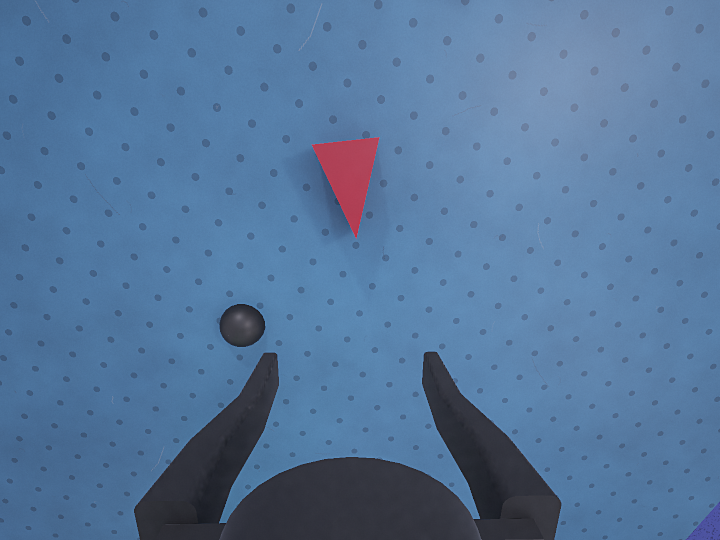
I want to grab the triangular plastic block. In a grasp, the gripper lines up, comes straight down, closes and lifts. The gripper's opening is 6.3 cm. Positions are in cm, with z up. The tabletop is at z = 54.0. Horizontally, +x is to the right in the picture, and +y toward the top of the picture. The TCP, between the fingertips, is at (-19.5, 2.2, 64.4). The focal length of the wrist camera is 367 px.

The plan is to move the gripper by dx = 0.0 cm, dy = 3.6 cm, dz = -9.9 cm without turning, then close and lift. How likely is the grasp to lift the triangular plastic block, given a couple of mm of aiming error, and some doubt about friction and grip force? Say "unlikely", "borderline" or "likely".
borderline
